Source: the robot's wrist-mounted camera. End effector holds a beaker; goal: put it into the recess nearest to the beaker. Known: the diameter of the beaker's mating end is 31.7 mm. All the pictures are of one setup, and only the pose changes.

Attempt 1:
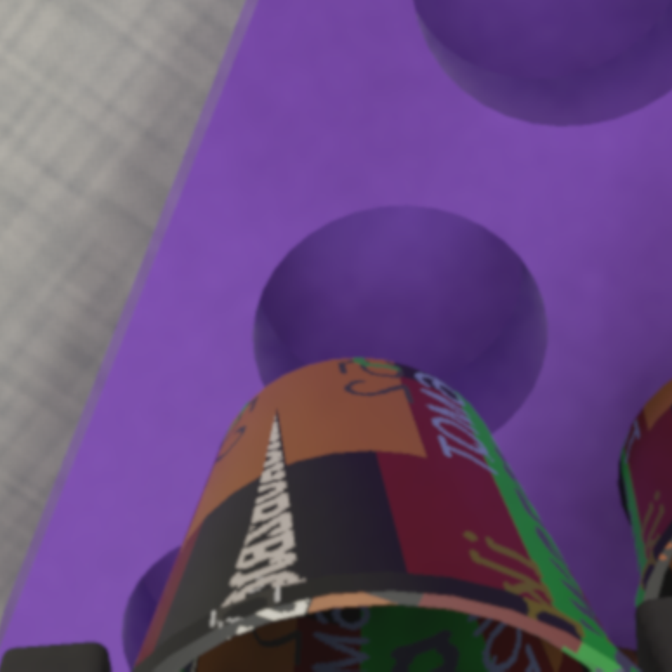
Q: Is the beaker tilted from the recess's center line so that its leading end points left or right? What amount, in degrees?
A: 0°
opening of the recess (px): (399, 339)
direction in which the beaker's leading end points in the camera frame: [0.04, -0.27, 0.96]

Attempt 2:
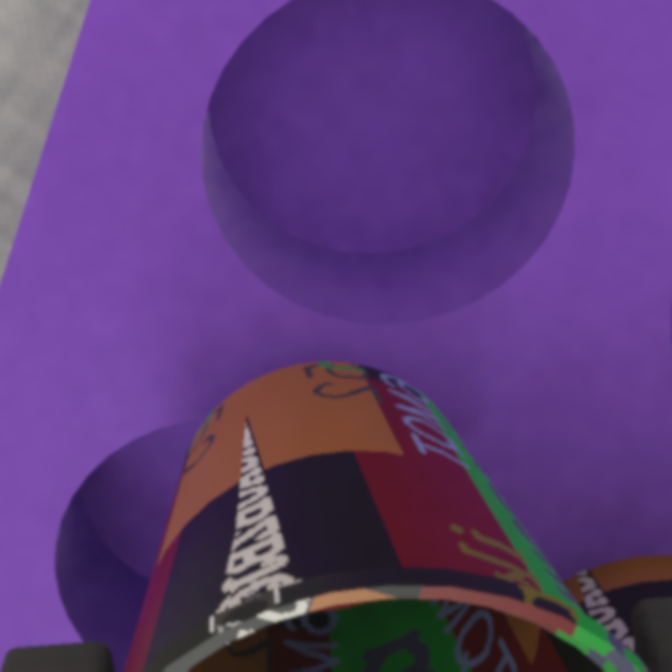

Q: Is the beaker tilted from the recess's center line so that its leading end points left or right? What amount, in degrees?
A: left, 3°
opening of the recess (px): (223, 567)
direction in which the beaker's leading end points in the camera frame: [-0.05, -0.25, 0.97]
